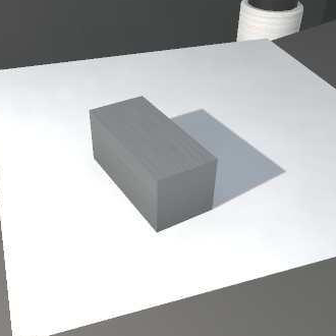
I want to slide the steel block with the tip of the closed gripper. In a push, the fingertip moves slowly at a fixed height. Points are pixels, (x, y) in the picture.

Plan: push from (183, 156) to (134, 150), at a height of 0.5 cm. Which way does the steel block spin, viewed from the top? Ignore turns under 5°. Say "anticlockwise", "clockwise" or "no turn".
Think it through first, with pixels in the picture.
In the picture, it goes mostly left.
The center of mass is at (148, 158). Projected to the push's height, it's at (148, 177).
The push's line passes above the center of mass.
Pushing left, above the center of mass, turns it counterclockwise.
Answer: anticlockwise
